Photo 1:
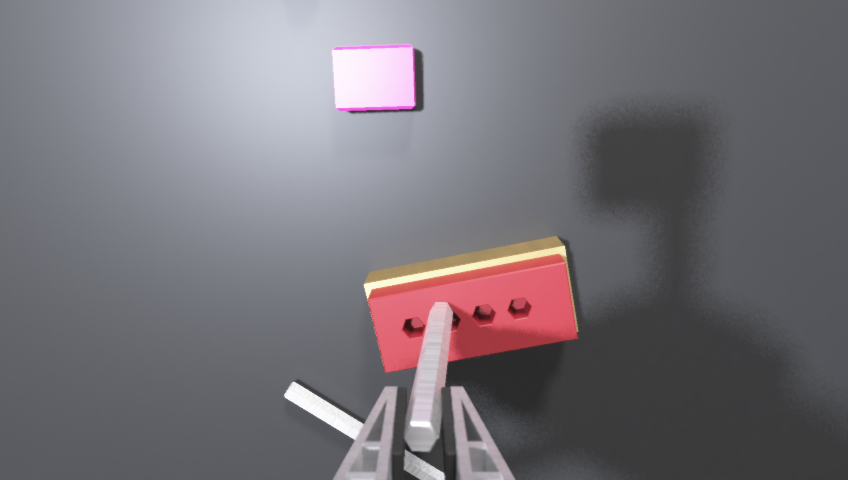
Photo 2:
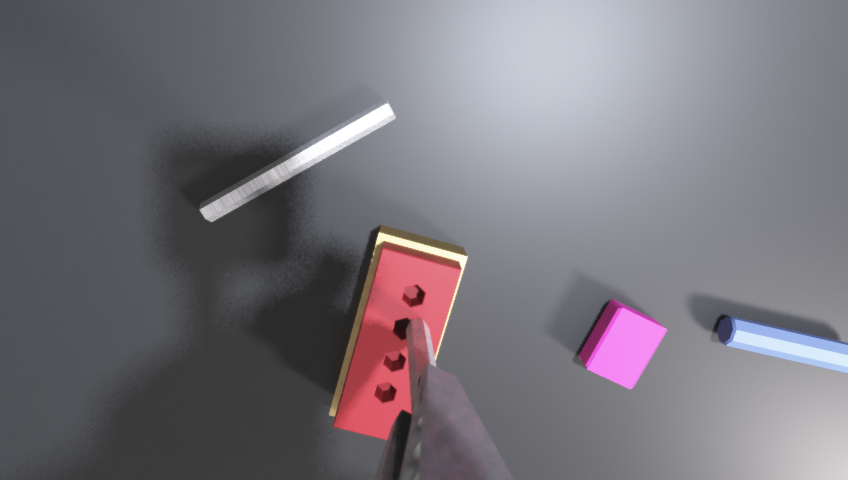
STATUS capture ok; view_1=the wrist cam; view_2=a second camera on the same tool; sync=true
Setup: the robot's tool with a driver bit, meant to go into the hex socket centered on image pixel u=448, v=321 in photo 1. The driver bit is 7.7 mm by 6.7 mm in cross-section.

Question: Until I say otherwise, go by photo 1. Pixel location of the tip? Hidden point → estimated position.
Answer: [441, 311]
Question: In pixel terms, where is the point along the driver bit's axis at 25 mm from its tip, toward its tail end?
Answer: [436, 340]
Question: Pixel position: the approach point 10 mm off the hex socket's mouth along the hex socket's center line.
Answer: [448, 333]
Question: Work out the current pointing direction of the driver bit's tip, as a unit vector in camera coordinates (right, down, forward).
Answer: [0.09, -0.22, 0.97]
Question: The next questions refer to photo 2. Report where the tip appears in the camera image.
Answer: [417, 328]
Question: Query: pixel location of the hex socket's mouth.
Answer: [403, 329]
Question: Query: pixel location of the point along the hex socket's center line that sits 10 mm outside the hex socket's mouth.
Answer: [403, 340]
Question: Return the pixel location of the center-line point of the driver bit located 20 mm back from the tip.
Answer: [420, 348]
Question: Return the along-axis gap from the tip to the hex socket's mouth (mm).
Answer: 0.3
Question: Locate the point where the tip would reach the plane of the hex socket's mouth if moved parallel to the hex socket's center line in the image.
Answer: [417, 327]
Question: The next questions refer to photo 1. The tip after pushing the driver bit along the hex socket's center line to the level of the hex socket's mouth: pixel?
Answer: [441, 310]
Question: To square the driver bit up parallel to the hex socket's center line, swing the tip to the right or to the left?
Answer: Left
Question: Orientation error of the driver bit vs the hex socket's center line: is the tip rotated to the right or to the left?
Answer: Right
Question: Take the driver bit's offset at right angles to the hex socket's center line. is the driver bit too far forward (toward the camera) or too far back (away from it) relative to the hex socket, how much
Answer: too far forward, 3.9 mm
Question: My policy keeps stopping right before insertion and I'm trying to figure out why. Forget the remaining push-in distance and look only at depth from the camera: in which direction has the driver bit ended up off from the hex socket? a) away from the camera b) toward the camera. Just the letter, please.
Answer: b
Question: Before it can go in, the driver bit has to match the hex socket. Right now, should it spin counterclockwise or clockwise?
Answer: counterclockwise
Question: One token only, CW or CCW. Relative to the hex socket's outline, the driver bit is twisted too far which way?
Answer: CW
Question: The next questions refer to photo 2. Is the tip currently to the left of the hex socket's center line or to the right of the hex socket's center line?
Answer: Right
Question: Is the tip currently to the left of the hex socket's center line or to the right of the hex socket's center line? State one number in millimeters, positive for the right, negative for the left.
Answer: +4.5
